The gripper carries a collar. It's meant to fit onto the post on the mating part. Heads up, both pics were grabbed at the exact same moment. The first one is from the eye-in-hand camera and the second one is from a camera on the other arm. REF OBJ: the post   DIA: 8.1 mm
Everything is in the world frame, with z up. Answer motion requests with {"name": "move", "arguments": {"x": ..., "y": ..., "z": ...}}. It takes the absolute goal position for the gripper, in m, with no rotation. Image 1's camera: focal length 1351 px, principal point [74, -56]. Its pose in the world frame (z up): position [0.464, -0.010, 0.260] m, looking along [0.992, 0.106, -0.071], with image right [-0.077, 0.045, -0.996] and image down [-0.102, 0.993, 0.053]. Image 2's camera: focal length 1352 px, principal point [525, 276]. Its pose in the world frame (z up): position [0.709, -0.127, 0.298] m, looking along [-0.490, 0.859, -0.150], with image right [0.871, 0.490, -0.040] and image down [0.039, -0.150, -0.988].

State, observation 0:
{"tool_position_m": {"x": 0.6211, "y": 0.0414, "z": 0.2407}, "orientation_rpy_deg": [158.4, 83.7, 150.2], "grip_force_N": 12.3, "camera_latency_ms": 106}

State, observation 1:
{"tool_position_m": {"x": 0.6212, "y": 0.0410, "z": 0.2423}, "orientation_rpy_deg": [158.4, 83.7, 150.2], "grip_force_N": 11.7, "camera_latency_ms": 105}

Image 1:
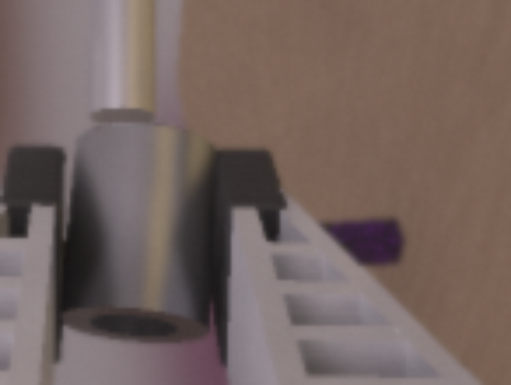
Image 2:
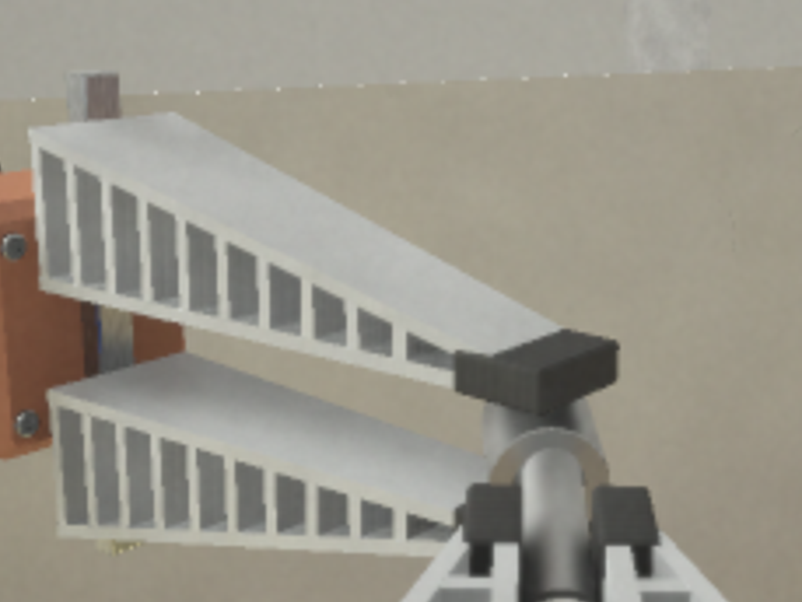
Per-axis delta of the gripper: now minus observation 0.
{"x": 0.0001, "y": -0.0004, "z": 0.0016}

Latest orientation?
[158.4, 83.7, 150.2]

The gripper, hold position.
{"name": "move", "arguments": {"x": 0.6212, "y": 0.0410, "z": 0.2423}}
